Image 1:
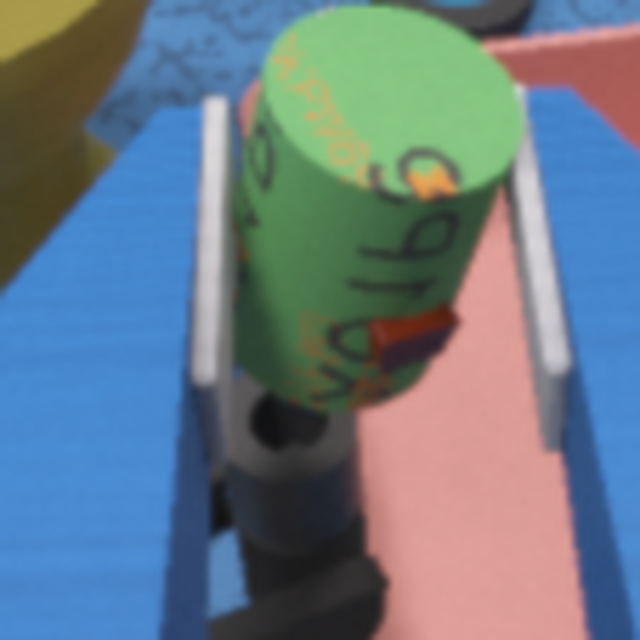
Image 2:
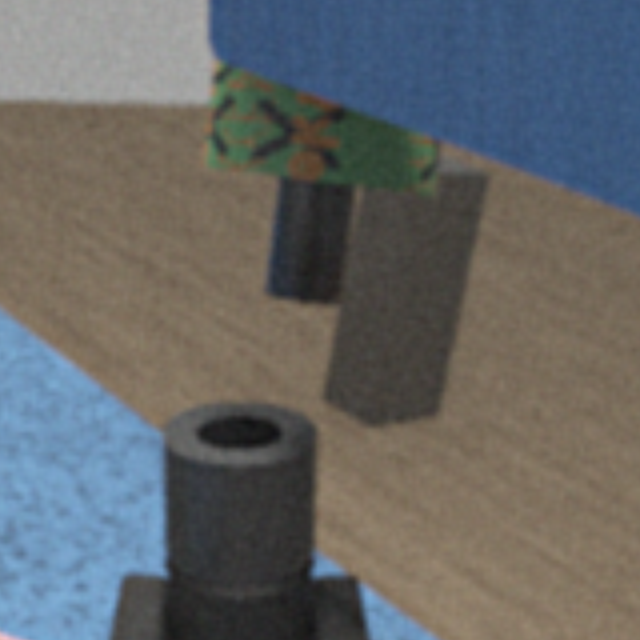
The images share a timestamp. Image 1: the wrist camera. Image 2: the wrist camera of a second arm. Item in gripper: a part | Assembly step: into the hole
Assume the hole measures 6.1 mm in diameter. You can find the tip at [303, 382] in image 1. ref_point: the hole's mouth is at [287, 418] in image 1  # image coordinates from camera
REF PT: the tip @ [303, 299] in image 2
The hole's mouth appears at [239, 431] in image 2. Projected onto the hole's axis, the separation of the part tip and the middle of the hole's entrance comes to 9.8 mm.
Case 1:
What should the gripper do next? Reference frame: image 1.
Swing the part's back end 14 deg to the left, pivoting on its tip. Move the part 1.4 mm to the left and 4.0 mm further from the camera. Then push it straight in.
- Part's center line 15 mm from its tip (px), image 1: [345, 246]
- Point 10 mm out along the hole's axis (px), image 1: [278, 336]
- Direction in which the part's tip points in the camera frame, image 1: [-0.15, 0.75, 0.64]
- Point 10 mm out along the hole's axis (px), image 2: [239, 295]
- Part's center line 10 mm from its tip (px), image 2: [321, 152]
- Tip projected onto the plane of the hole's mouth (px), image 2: [300, 432]
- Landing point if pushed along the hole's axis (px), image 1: [311, 461]
